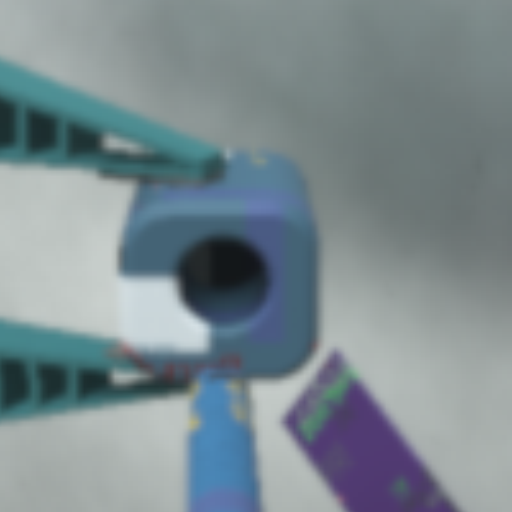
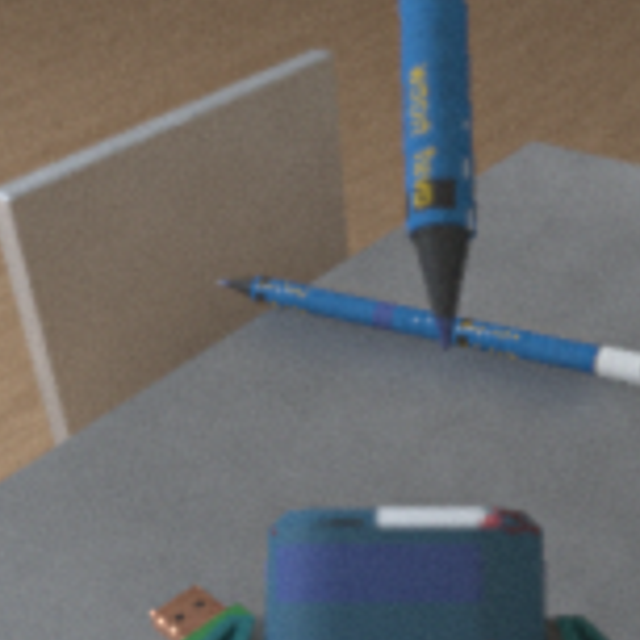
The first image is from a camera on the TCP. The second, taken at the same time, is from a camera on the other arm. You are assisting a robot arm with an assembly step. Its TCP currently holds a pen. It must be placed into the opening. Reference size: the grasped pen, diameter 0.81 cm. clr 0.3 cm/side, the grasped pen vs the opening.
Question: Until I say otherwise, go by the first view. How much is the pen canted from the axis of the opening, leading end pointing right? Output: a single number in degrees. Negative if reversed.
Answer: -1
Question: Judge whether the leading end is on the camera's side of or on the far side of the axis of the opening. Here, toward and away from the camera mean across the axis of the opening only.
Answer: Far side
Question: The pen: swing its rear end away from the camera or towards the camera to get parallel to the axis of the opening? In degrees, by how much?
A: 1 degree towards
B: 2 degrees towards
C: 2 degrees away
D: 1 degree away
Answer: C
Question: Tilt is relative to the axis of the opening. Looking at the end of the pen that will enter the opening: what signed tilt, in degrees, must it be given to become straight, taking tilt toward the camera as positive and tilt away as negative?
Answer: 2°
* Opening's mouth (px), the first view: (223, 284)
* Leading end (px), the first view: (219, 366)
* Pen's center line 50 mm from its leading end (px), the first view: (224, 505)
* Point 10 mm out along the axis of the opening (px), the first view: (222, 303)
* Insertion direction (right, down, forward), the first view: [0.01, -0.23, 0.97]
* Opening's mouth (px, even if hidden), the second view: (389, 520)
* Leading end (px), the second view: (446, 349)
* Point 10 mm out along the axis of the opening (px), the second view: (389, 431)
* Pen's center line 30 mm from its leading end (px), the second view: (437, 103)
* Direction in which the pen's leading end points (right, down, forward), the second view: [0.03, 0.98, -0.20]
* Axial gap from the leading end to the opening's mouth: 19.2 mm
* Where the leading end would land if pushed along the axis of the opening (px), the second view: (447, 520)
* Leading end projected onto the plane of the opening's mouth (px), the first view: (220, 325)
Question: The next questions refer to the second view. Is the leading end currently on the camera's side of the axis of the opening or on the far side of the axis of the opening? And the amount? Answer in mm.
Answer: Camera's side, 0.4 mm
